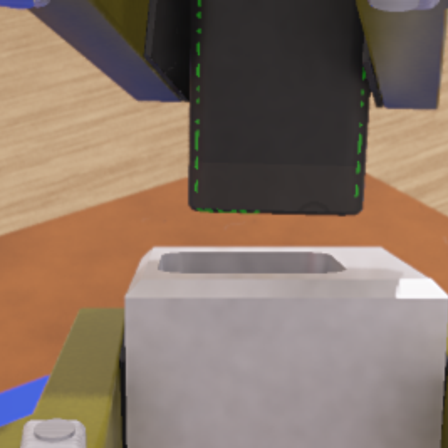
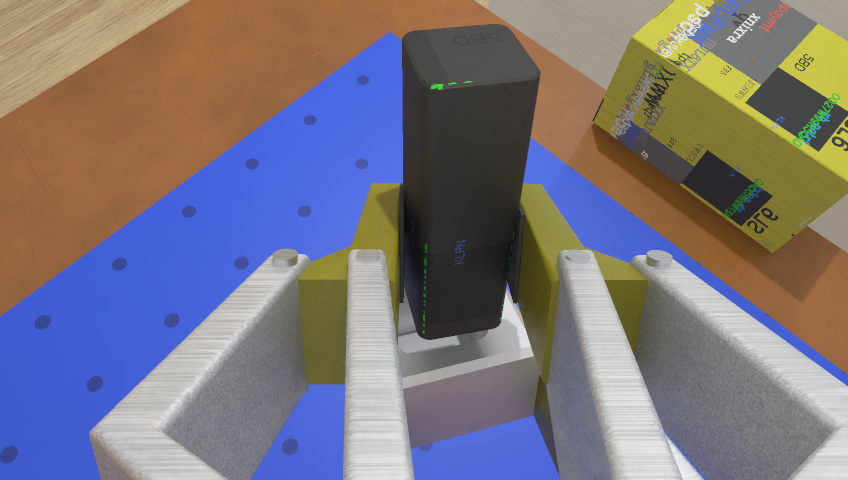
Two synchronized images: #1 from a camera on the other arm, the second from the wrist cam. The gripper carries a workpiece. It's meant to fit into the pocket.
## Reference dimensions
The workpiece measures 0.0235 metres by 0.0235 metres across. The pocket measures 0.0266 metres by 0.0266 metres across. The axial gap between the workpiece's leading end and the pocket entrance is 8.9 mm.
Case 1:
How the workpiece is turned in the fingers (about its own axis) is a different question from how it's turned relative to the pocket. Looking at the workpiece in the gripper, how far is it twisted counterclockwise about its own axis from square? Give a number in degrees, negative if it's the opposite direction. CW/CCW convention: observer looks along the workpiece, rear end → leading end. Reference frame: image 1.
12
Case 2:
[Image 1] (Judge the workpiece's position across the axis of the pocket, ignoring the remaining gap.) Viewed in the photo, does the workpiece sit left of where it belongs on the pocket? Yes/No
No
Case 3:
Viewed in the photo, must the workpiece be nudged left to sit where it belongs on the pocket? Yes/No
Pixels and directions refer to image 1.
Yes
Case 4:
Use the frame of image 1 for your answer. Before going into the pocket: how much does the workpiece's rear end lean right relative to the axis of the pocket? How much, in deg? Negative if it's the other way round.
1
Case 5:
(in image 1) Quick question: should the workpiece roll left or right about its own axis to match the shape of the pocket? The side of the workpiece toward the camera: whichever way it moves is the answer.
Right
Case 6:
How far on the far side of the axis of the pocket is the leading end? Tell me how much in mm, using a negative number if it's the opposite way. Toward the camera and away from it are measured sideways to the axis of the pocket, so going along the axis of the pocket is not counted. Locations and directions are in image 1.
-5.2
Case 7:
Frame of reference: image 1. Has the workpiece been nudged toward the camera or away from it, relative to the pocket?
Toward it
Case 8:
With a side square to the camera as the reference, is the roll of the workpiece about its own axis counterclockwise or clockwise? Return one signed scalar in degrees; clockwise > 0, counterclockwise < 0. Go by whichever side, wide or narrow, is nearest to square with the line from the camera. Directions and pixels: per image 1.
-1
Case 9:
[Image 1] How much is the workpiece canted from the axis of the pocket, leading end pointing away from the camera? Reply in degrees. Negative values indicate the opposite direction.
4
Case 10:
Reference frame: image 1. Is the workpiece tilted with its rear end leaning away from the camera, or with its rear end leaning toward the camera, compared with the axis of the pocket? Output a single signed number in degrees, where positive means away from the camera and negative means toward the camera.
-4
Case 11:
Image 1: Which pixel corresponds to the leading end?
(274, 203)
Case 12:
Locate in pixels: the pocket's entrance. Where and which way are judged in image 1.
(249, 261)
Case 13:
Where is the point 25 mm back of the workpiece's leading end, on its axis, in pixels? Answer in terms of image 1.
(281, 15)
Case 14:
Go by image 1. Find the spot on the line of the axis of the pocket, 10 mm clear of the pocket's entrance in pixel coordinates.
(249, 193)
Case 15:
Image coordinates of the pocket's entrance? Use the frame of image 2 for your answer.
(434, 313)
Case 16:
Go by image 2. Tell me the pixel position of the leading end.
(451, 302)
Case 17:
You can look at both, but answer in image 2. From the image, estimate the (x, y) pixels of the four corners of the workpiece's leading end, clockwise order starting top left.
(403, 279), (478, 268), (501, 326), (421, 341)
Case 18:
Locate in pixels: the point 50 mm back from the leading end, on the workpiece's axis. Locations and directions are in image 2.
(461, 157)
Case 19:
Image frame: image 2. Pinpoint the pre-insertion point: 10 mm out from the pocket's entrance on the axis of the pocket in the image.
(434, 289)
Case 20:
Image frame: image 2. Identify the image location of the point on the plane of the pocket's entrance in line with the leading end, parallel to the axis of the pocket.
(450, 324)
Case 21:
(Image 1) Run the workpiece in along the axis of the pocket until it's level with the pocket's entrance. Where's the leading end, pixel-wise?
(273, 266)
